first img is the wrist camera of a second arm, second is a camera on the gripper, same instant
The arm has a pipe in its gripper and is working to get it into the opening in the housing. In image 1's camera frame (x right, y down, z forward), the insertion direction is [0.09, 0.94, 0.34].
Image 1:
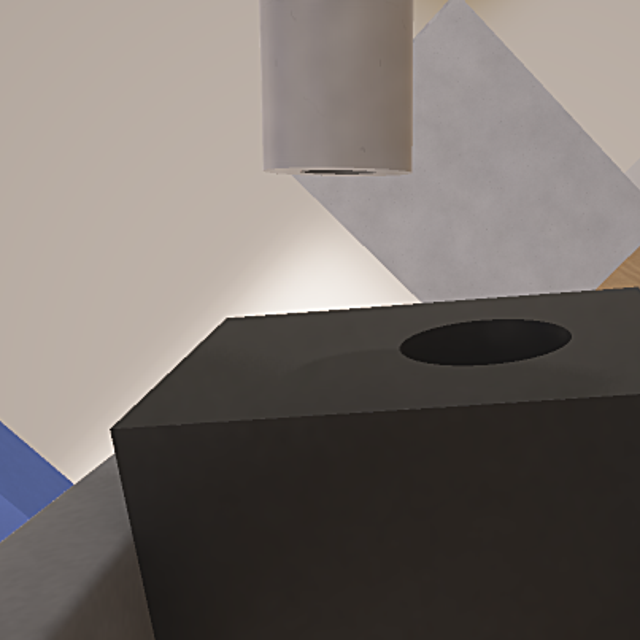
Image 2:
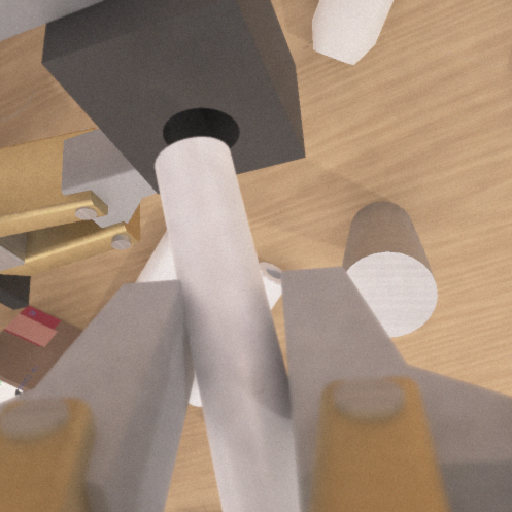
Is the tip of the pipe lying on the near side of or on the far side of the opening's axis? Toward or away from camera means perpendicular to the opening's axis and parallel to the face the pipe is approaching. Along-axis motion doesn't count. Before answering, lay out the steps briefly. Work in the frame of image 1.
Image 1: tip at (338, 172), opening at (484, 340)
Image 2: tip at (192, 161), opening at (201, 133)
Let g be the gap along the axis, d the offset away from image 1's camera, and s the offset to the right in image 1
s ≈ -9.7 mm
In image 1 it looks 13.2 mm out along the axis: 0.97 g + 0.26 d + 0.02 s = 13.2
In image 2 it looks -1.3 mm across the axis (right is positive): 0.89 d + 0.45 s = -1.3
Solving: g = 12.9 mm, d = 3.4 mm
Answer: far side
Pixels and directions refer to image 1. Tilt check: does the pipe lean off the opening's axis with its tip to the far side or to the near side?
near side
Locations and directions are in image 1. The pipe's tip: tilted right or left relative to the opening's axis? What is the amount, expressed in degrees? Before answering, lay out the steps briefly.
Tip at (338, 172)
10 mm back along its center line: (336, 28)
If it were straight, that would be at (321, 26)
The difference has a component of 14.2 px right
At about 14.02 px/mm, that's 14.2 / 14.02 = 1.0 mm
Its tail end leans asin(1.0 / 10) = 6° that way, so its tip points left
Answer: 6° left
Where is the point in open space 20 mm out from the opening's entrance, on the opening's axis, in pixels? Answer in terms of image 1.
(465, 56)
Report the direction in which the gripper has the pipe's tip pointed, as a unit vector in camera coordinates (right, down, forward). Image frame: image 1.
[-0.01, 0.98, 0.20]
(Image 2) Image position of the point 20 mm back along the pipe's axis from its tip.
(221, 286)
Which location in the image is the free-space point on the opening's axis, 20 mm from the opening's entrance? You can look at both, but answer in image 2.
(203, 238)
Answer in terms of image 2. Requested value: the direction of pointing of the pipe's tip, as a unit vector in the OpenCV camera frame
[-0.21, -0.90, 0.39]
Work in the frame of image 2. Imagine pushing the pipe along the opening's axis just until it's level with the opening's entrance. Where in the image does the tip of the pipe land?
(191, 91)
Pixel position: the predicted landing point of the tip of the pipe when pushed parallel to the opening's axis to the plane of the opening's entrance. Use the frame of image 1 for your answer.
(357, 341)
